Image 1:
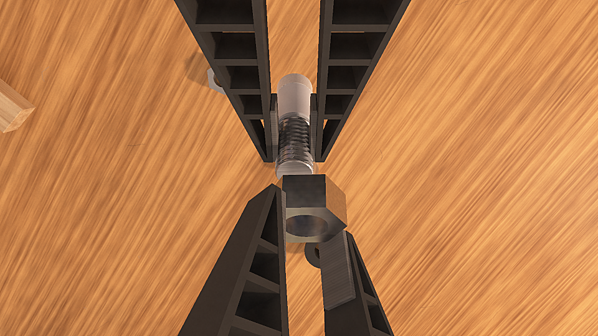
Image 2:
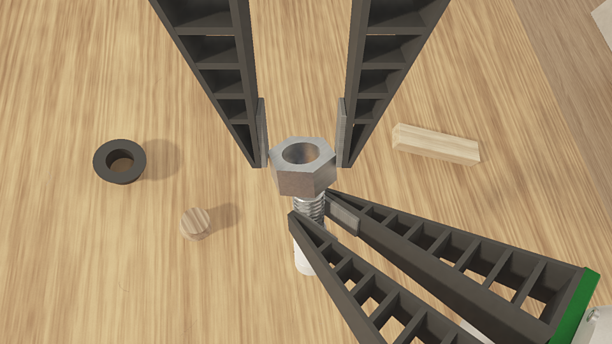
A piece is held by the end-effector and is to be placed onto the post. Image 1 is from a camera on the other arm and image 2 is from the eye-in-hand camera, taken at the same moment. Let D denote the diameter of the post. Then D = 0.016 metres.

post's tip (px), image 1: (294, 174)
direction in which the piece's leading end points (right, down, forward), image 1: [0.03, -0.79, 0.61]
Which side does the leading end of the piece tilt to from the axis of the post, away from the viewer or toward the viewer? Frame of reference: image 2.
toward
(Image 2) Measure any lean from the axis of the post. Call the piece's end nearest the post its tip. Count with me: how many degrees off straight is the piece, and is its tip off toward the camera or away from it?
5 degrees, toward the camera.
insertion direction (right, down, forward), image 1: [-0.01, -0.73, 0.68]
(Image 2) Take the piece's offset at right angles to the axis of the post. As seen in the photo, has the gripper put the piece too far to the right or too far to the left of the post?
It has put it too far to the left.
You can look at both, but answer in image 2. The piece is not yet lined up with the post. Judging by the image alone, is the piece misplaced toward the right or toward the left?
Toward the left
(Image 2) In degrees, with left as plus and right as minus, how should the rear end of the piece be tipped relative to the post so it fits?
-2°
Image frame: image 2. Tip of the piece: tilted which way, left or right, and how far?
2° to the right
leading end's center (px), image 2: (303, 178)
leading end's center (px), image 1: (305, 194)
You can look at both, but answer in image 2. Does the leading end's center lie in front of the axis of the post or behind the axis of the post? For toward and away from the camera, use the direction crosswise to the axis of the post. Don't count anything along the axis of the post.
in front
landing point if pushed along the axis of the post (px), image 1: (305, 171)
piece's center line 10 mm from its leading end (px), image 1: (305, 217)
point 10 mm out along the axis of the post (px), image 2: (307, 174)
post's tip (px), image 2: (308, 189)
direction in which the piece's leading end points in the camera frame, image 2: [0.07, 0.79, 0.61]
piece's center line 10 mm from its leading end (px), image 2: (301, 159)
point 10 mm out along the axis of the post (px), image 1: (294, 193)
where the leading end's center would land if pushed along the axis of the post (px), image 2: (304, 196)
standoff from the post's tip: 12.0 mm
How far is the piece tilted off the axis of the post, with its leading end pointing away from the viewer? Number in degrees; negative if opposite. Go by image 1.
-6
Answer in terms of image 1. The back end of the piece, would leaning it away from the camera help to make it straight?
No
